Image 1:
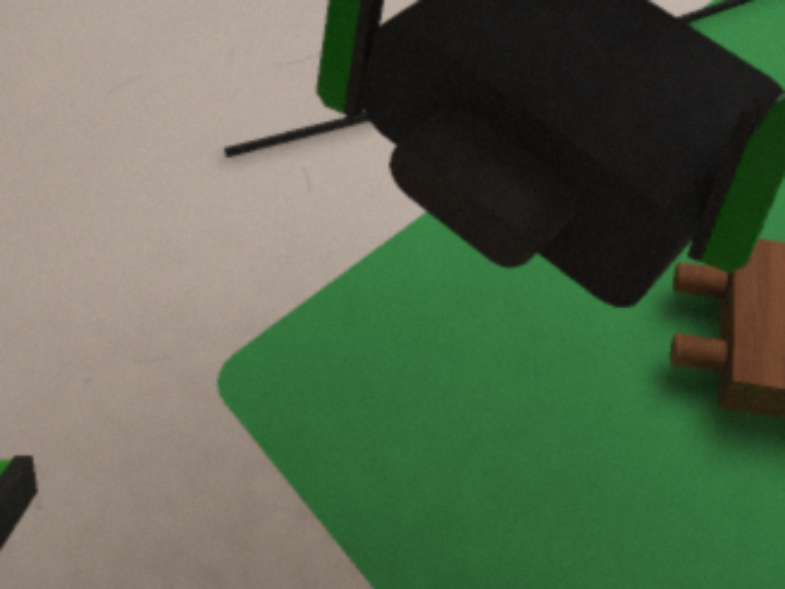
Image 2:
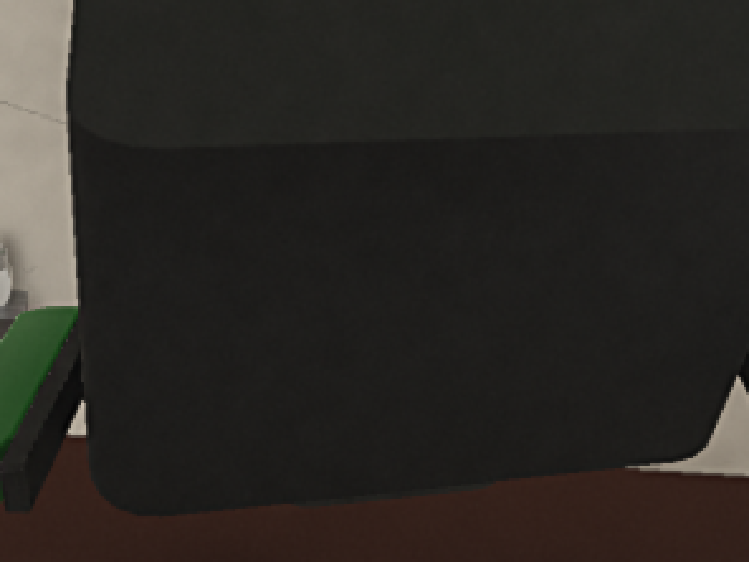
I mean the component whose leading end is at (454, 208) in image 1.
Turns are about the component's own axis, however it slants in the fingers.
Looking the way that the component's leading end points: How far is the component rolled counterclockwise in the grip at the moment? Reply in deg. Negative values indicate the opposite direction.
11
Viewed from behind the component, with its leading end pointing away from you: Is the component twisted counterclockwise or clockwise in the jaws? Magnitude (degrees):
11° counterclockwise
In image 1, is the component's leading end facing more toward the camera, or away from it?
Toward
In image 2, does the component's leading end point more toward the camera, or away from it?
Away
